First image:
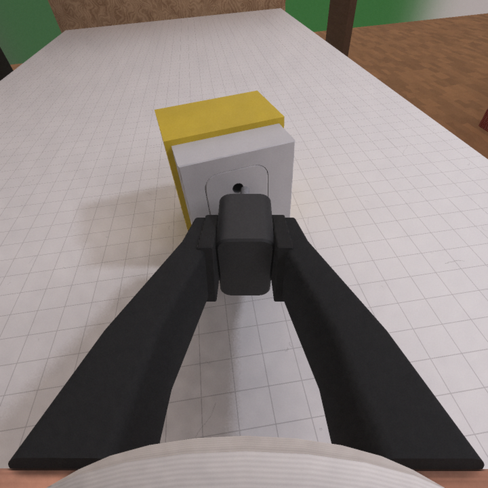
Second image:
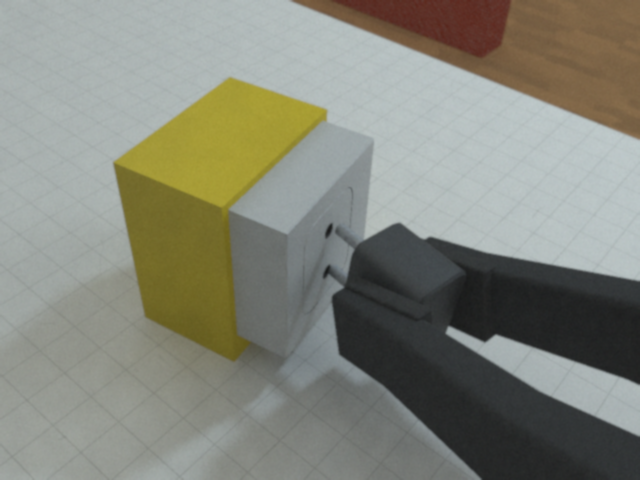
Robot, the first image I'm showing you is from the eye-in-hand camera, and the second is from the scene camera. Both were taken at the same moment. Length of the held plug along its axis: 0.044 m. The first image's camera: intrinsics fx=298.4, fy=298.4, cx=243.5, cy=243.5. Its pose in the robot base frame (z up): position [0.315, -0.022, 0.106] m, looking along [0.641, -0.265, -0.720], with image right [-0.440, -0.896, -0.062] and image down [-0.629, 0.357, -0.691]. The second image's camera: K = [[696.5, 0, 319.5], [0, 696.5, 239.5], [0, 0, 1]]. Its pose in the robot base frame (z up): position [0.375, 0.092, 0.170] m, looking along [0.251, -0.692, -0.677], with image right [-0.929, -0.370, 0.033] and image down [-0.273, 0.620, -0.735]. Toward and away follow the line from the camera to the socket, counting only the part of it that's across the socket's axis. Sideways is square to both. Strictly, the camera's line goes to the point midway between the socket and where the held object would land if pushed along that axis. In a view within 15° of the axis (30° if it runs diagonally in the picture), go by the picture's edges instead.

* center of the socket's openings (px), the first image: x=239, y=203
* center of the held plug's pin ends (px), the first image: x=245, y=203
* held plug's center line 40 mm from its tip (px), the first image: x=245, y=265
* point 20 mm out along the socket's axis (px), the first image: x=251, y=227
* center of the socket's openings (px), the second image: x=327, y=251
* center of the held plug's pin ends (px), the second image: x=335, y=248
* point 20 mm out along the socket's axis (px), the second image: x=381, y=274
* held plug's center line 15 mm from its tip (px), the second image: x=366, y=274
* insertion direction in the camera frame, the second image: [-0.87, -0.36, 0.35]
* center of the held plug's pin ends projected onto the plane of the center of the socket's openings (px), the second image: x=331, y=247
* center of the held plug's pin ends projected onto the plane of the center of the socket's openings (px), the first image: x=244, y=201
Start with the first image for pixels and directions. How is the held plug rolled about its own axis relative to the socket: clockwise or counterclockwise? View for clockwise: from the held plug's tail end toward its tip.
clockwise
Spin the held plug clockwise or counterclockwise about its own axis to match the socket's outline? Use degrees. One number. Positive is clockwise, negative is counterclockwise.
-3
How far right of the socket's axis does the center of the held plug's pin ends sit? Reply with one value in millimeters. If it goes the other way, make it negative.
2.6
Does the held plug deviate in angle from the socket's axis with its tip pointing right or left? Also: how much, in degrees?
right, 18°
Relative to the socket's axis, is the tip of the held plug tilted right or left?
right
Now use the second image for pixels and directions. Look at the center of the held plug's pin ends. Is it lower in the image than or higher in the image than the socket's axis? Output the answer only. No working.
higher
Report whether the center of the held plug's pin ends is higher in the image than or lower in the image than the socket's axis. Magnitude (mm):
higher, 1.9 mm
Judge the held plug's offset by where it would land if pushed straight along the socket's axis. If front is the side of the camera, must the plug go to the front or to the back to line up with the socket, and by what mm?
To the front, 2.0 mm.
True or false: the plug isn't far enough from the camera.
False
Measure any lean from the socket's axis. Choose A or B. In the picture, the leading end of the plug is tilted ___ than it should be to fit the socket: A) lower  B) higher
B
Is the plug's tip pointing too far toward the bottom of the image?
No
